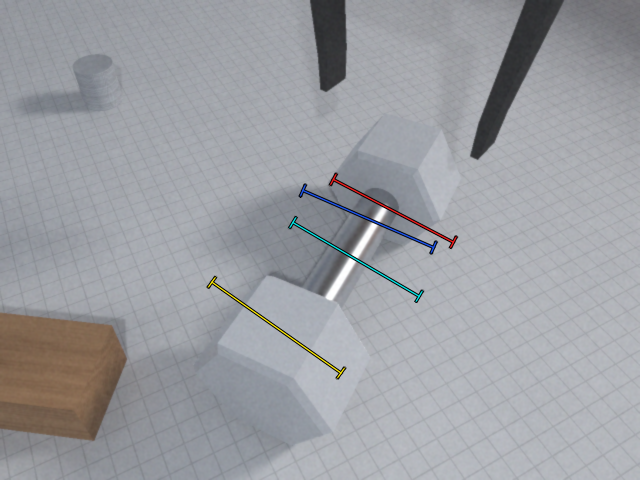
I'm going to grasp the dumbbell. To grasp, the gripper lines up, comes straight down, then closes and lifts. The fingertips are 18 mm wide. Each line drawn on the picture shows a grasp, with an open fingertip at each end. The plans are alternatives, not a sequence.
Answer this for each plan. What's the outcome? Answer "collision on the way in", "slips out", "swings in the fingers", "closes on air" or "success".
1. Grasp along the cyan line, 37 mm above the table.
slips out
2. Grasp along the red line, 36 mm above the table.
collision on the way in
